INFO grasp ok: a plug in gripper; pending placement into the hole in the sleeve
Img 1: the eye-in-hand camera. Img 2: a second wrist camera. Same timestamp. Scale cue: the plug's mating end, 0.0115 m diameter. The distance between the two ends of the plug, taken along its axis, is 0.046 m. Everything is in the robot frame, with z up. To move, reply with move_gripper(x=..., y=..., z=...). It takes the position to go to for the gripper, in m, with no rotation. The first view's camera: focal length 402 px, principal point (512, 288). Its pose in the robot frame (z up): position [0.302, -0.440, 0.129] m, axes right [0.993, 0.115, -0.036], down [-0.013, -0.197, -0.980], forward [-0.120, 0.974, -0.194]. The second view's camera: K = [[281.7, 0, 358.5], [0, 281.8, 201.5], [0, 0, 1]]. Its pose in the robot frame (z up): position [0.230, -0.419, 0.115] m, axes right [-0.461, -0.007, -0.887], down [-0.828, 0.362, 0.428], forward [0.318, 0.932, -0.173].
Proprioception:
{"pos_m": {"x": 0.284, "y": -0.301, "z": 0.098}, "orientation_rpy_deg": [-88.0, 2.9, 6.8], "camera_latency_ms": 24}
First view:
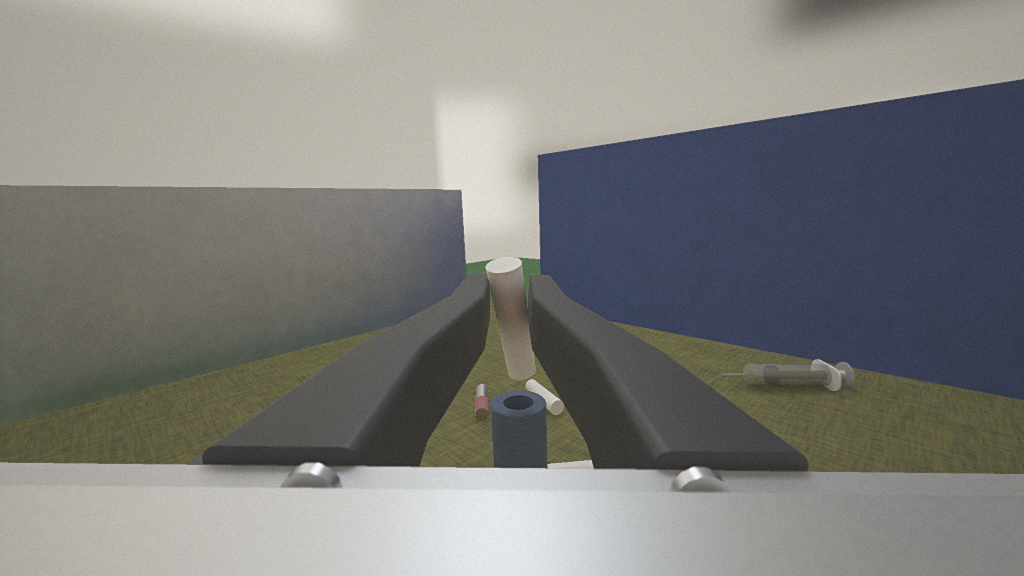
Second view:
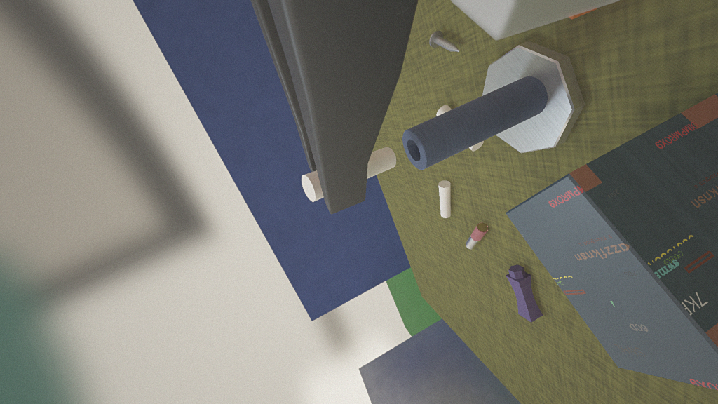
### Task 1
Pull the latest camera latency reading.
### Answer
24 ms
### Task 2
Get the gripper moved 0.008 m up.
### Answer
move_gripper(x=0.284, y=-0.301, z=0.106)
